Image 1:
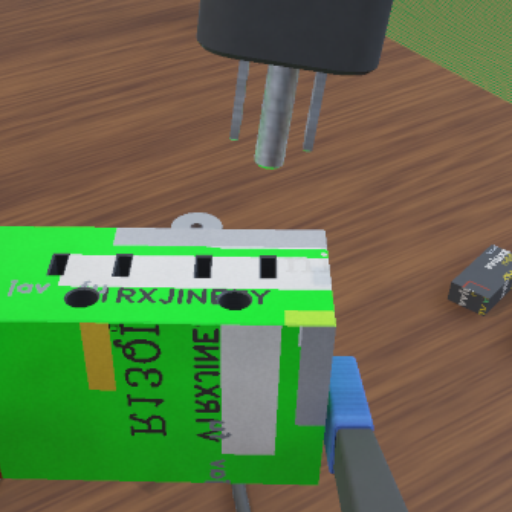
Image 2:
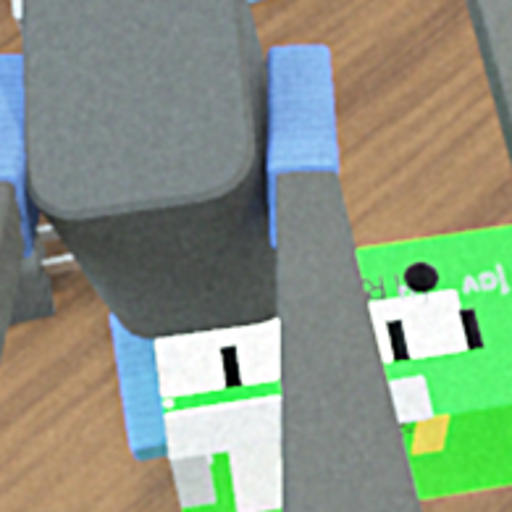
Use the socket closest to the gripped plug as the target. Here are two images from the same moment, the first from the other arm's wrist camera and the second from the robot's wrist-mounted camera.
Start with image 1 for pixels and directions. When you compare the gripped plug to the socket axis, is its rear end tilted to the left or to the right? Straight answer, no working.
right
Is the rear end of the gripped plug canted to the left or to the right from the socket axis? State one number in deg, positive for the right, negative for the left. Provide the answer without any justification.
7
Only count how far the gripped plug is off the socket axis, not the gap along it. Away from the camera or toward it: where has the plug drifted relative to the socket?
Toward it
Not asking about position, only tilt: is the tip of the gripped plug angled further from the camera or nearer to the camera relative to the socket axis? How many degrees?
nearer, 5°
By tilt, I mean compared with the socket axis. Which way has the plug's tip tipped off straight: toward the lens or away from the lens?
Toward the lens, by 5°.
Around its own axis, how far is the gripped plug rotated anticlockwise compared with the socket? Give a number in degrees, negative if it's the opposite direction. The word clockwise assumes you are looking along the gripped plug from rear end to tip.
-4
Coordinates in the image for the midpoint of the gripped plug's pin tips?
(269, 151)
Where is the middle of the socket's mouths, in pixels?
(235, 281)
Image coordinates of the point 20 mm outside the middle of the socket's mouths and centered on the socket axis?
(236, 186)
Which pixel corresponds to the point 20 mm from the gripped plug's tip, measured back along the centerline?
(290, 25)
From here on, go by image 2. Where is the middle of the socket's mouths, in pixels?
(263, 332)
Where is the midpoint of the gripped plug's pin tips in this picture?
(221, 259)
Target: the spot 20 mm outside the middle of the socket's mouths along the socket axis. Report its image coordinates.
(260, 279)
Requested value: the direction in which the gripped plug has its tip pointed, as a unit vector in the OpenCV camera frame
[0.12, 0.44, 0.89]
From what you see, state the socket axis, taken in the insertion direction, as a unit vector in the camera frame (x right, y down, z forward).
[0.01, 0.53, 0.85]
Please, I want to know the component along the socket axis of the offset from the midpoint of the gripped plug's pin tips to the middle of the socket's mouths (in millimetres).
27.0 mm
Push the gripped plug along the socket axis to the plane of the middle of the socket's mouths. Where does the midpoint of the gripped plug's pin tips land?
(230, 333)
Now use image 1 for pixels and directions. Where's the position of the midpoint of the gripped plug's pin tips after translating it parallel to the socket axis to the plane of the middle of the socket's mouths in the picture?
(264, 284)
